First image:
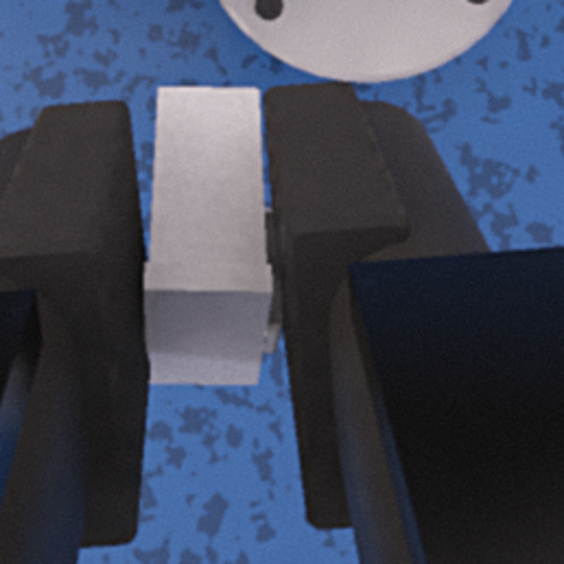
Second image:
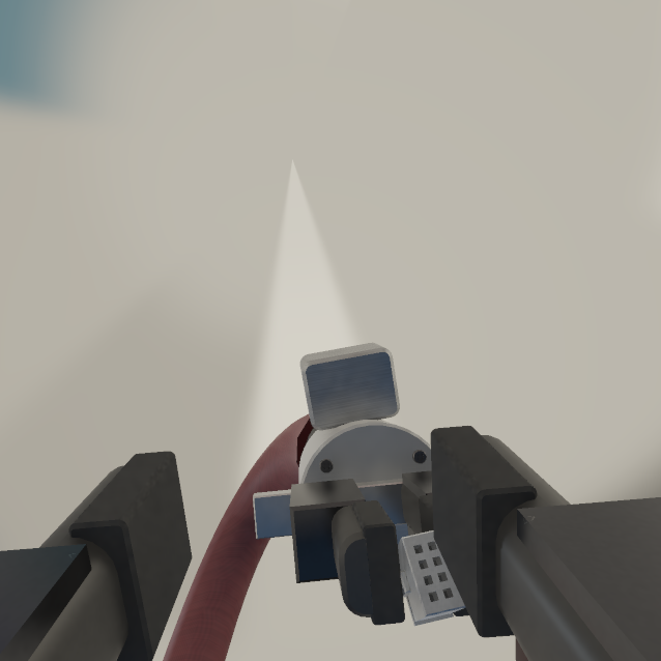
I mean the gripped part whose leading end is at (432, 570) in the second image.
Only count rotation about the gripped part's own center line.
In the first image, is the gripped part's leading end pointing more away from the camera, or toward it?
Away

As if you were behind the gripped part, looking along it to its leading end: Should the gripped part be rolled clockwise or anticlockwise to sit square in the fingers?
Anticlockwise

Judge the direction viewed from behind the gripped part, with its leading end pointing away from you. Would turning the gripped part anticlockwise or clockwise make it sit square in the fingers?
Anticlockwise

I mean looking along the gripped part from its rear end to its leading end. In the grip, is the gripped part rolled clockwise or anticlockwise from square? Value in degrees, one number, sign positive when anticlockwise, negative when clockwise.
-6
